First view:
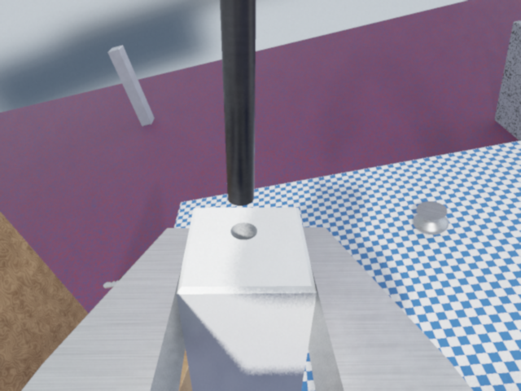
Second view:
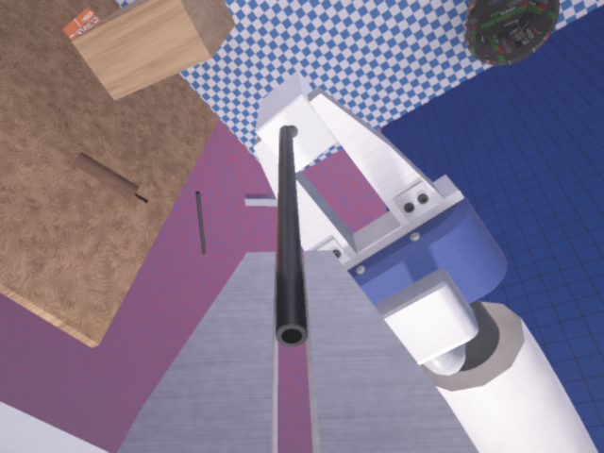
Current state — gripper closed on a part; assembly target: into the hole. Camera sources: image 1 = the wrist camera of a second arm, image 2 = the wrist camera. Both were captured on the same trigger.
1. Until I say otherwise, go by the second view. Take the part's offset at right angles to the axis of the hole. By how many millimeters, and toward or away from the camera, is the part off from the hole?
2.5 mm toward the camera.

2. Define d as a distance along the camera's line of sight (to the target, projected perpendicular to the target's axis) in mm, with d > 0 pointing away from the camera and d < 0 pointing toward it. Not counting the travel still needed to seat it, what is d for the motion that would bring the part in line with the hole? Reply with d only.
2.5

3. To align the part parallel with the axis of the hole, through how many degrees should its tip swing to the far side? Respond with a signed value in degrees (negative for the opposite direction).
0
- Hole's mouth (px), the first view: (243, 231)
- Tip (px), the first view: (240, 198)
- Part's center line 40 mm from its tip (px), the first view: (238, 18)
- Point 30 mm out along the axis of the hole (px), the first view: (242, 116)
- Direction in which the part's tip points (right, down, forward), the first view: [0.00, 0.83, 0.55]
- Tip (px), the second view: (285, 131)
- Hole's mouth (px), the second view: (291, 131)
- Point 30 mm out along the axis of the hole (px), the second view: (292, 154)
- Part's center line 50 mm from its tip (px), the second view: (287, 176)
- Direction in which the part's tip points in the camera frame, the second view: [-0.02, -0.51, 0.86]
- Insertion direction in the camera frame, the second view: [-0.02, -0.51, 0.86]
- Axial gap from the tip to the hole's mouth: 0.0074 m
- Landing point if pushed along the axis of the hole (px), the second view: (285, 126)
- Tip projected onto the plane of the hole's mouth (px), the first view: (241, 221)
